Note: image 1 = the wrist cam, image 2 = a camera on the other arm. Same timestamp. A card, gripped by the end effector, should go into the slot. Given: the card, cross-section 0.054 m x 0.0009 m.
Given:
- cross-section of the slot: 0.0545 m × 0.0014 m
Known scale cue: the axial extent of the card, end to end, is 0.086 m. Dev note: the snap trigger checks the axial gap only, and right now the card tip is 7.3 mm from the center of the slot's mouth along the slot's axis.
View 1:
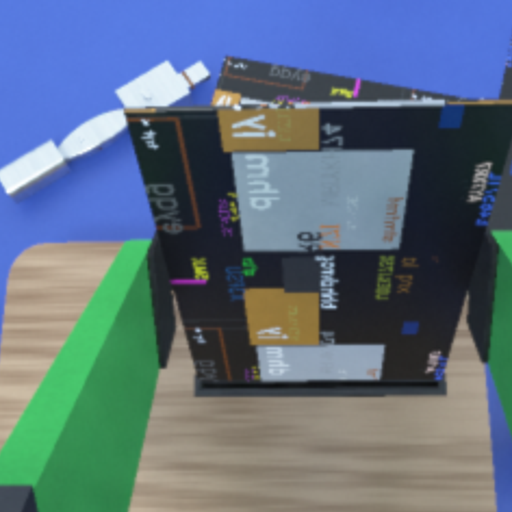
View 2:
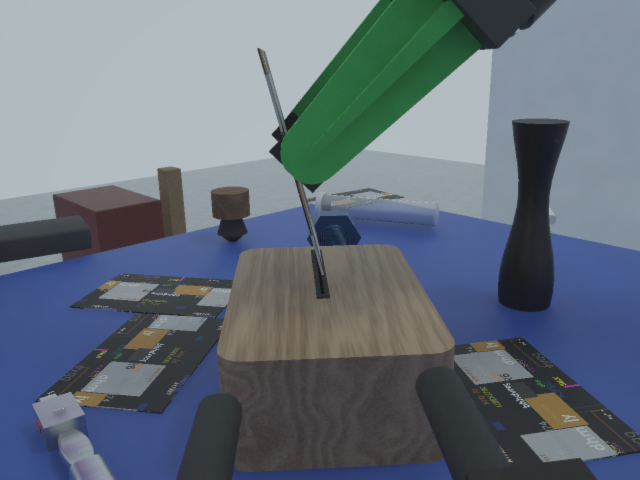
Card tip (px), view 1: (319, 378)
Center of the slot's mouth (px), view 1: (319, 384)
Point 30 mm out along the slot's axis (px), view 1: (319, 355)
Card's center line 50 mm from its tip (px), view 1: (319, 252)
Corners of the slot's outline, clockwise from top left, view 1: (206, 382), (433, 380), (434, 386), (205, 388)
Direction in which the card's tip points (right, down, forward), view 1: [0.05, 0.55, 0.84]
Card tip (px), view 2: (319, 253)
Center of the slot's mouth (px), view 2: (319, 269)
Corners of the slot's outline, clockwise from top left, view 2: (315, 251), (317, 251), (324, 292), (321, 292)
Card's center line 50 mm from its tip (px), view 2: (287, 140)
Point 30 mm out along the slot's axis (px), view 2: (318, 202)
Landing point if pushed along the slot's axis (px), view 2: (319, 269)
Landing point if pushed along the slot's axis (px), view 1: (319, 384)
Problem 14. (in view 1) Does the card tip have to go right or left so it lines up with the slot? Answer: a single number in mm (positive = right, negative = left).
0
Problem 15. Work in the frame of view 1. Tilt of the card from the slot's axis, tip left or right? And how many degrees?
Left, 0.3°
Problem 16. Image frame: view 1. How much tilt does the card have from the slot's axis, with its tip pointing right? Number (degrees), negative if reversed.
-0.3
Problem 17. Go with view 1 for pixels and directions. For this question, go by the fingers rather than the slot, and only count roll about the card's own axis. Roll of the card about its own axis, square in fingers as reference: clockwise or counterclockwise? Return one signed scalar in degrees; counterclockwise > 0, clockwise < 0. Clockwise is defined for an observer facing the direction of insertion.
-0.7
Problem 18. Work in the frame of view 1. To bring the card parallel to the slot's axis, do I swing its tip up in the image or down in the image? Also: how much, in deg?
Up, 14.0°
